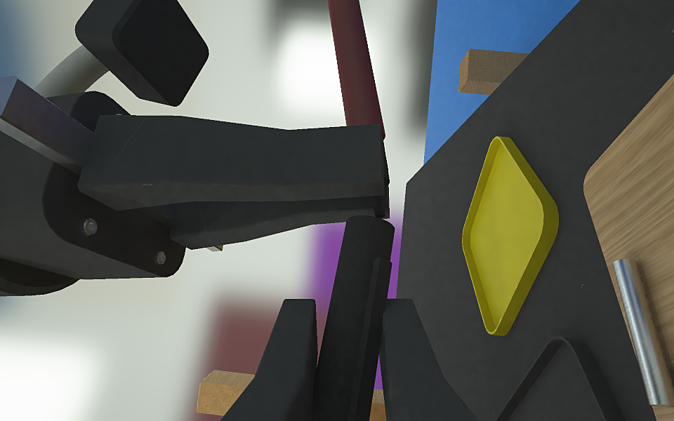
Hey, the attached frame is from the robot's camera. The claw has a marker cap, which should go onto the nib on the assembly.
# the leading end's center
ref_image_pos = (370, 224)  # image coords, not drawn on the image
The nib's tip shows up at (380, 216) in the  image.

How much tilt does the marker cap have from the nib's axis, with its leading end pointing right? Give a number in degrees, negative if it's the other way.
18
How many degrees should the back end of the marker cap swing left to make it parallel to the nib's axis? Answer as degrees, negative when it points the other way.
-18
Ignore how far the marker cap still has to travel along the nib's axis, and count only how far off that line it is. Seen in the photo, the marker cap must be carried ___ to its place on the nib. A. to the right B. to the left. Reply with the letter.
A
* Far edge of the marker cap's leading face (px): (372, 233)
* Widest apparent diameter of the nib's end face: 10 px
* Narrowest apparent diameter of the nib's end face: 4 px
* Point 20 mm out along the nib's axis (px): (392, 281)
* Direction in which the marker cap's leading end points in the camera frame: [0.19, -0.91, 0.37]
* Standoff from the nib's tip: 2 mm
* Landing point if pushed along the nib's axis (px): (369, 217)
